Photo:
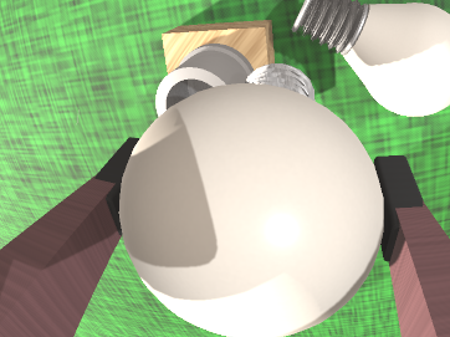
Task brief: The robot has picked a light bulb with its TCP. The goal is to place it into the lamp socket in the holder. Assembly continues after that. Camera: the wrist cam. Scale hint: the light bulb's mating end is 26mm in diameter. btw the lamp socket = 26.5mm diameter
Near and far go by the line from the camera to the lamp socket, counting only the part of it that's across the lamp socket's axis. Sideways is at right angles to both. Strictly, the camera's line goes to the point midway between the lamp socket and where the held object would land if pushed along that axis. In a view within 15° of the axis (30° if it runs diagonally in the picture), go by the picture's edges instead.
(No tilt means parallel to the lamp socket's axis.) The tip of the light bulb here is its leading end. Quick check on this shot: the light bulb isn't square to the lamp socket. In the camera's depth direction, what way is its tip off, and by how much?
Toward the camera, 2°

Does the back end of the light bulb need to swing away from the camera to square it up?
No

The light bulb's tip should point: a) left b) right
b

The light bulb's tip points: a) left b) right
a

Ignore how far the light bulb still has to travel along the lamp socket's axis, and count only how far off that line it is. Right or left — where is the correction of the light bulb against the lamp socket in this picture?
Left

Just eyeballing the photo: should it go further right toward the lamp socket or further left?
It should go further left.

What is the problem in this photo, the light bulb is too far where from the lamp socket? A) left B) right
B

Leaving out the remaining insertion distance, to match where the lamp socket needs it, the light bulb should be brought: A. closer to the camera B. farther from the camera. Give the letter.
B
